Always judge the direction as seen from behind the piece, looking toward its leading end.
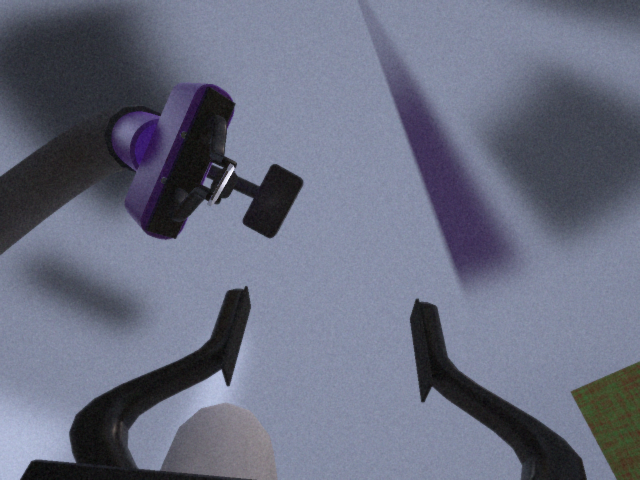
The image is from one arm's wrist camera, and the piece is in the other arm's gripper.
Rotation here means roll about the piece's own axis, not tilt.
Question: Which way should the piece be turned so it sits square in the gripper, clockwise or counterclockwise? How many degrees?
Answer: Clockwise, 5°
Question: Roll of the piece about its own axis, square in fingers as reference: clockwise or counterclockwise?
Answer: Counterclockwise
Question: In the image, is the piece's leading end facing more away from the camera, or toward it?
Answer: Toward
